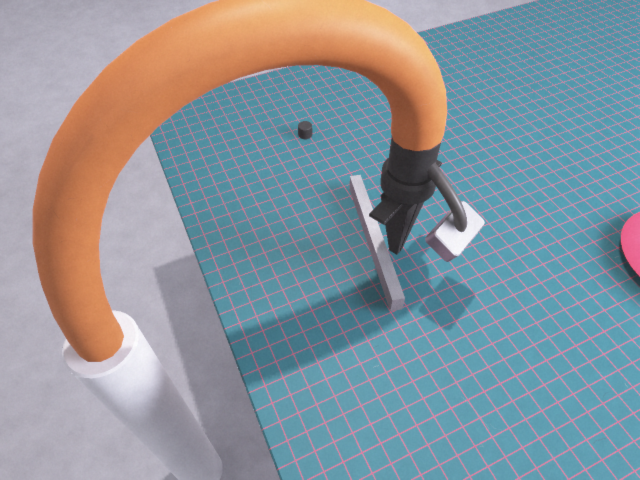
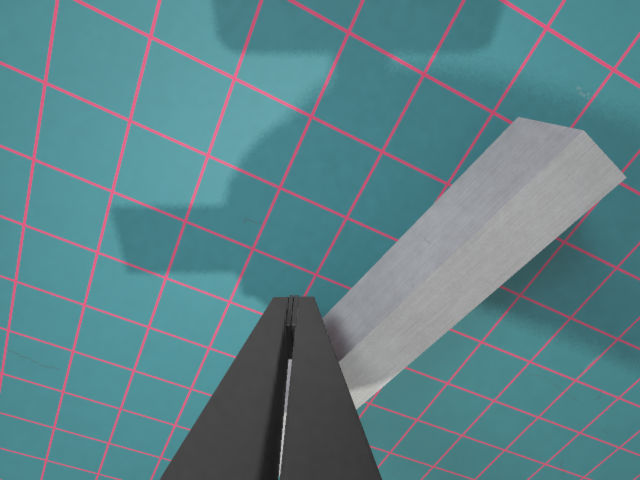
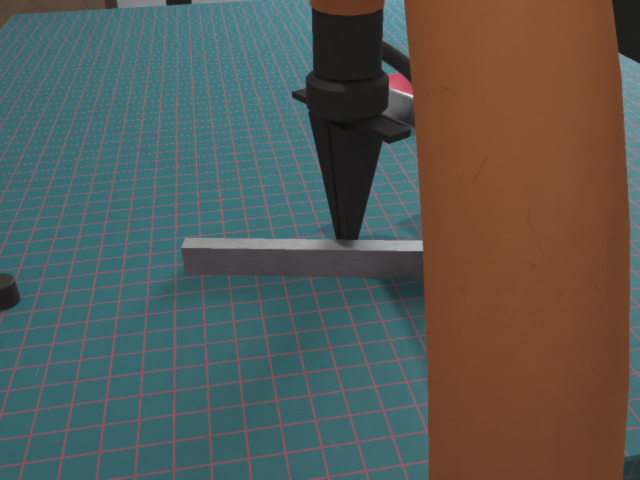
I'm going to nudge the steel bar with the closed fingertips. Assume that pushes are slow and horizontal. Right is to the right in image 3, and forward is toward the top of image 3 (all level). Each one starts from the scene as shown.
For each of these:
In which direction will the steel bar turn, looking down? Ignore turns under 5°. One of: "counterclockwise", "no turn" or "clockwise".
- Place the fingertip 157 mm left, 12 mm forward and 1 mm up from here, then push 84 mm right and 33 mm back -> counterclockwise
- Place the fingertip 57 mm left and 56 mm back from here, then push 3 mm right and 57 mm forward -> clockwise
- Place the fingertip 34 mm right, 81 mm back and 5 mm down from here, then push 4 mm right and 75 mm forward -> counterclockwise
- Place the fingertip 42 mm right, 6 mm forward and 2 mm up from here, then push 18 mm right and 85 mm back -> clockwise
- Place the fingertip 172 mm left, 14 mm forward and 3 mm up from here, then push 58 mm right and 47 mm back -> counterclockwise
